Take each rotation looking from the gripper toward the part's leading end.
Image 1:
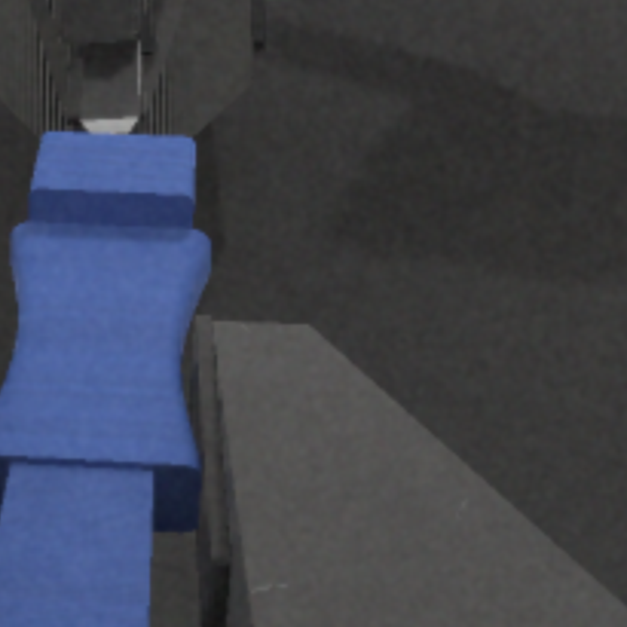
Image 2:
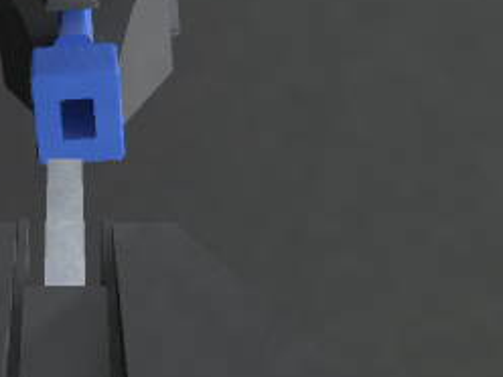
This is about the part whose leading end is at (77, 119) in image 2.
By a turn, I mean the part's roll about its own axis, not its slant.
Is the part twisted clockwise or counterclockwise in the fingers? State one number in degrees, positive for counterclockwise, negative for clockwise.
+1
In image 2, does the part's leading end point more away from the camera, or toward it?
Toward
